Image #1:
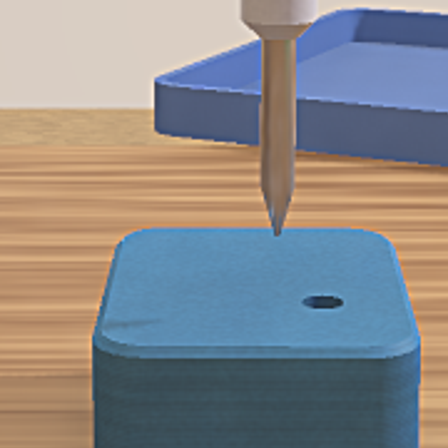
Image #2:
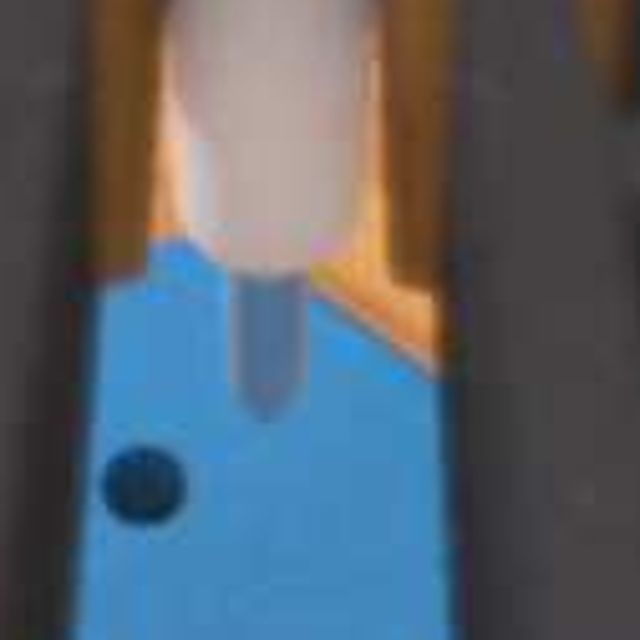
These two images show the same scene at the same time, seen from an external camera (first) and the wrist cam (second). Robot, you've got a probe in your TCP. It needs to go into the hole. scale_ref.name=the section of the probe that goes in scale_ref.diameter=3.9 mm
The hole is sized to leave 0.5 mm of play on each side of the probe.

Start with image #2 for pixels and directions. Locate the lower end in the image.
(265, 423)
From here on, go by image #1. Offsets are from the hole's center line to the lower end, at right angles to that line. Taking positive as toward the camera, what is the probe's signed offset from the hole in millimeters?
+4 mm
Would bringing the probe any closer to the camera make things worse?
Yes
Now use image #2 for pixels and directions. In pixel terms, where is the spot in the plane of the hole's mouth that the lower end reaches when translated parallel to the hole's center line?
(264, 492)
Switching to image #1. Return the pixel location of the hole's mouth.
(322, 302)
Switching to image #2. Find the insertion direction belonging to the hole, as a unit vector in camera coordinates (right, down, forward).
[0.00, 0.57, 0.82]
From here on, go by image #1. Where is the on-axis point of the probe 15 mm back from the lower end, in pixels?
(278, 104)
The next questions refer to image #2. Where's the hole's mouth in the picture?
(144, 485)
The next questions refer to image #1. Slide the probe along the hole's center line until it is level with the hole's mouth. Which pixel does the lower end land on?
(276, 312)
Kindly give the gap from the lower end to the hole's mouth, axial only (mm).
9 mm
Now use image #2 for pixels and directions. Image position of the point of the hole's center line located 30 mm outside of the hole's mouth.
(126, 221)
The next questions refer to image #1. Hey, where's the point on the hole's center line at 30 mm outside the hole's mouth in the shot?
(325, 44)
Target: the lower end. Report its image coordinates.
(277, 236)
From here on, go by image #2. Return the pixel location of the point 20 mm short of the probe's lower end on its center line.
(268, 240)
